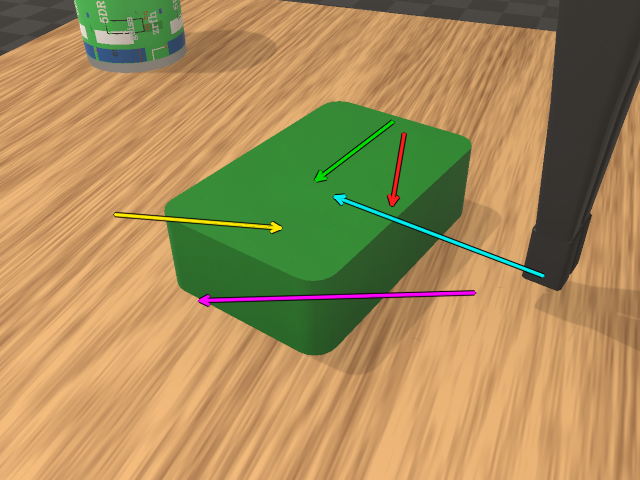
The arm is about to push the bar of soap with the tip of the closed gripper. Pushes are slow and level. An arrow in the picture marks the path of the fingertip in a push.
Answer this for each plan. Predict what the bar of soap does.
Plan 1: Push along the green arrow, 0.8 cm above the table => It slides, and turns counterclockwise by about 15° (seen from above).
